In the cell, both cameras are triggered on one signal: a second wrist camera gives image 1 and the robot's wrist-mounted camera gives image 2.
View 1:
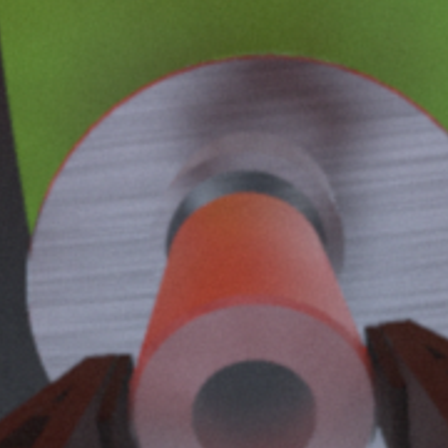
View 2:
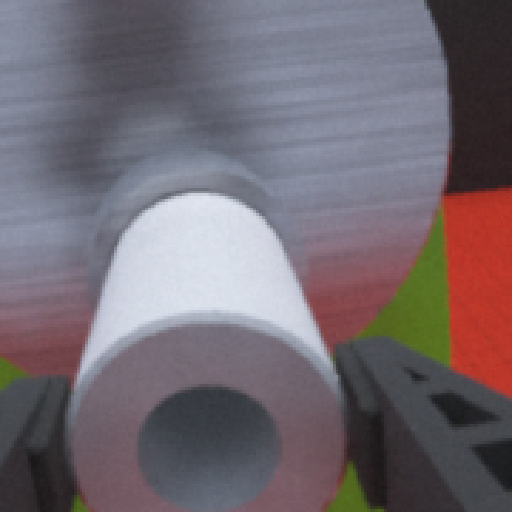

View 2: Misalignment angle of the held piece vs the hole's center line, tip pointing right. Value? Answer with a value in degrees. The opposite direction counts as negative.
3
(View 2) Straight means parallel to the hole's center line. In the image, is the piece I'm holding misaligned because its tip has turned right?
Yes
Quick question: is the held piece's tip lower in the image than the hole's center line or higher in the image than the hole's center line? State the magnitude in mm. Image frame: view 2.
Higher, 2 mm
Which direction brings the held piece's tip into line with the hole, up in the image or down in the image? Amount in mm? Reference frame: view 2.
Down, 2 mm
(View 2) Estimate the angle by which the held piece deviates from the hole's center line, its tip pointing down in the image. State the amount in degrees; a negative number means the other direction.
-1
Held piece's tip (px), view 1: (246, 269)
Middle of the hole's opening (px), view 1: (246, 249)
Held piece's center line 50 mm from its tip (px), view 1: (252, 376)
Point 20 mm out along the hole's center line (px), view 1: (241, 281)
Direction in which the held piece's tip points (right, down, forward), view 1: [0.00, -0.16, 0.99]
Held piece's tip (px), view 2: (199, 281)
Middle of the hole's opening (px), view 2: (198, 280)
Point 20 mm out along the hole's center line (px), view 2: (207, 313)
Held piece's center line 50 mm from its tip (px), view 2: (206, 404)
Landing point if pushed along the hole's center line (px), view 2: (196, 270)
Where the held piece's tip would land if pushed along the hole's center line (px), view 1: (248, 258)
